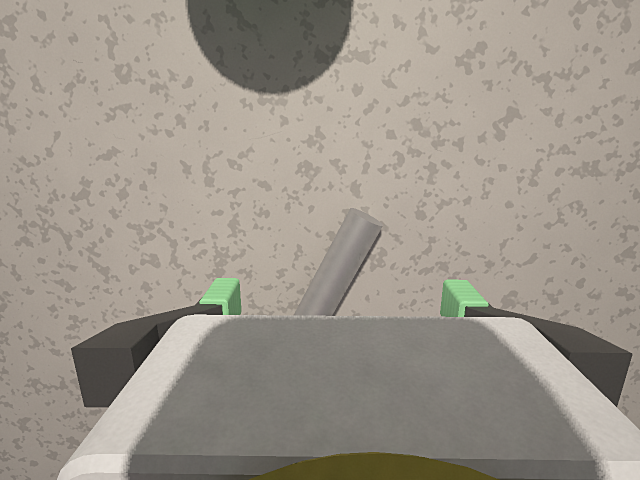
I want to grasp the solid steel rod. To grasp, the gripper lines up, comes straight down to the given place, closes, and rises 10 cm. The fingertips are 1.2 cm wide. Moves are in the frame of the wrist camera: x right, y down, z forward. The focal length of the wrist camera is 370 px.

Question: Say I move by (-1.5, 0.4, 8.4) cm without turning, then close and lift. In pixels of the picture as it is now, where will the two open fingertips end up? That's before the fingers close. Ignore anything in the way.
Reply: (245, 281) and (369, 281)

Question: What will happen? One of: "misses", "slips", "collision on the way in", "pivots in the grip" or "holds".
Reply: holds
